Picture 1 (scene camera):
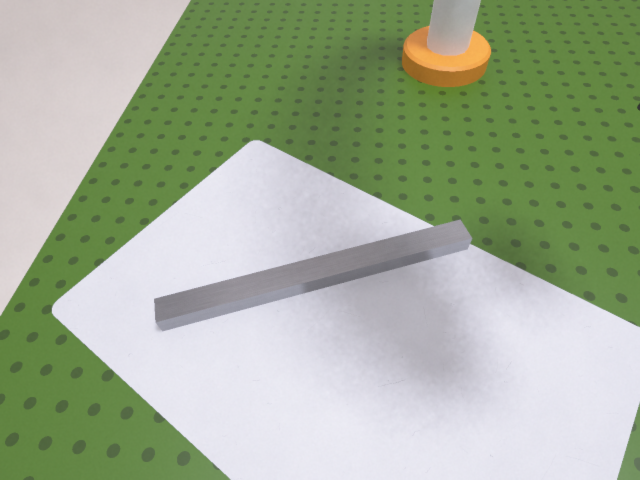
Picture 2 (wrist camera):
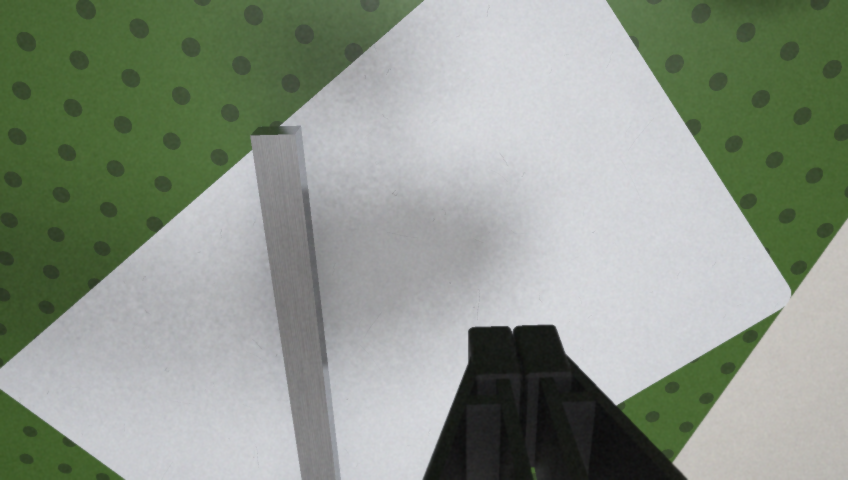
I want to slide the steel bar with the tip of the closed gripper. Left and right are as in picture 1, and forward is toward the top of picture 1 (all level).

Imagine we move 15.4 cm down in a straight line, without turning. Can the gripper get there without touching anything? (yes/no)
yes
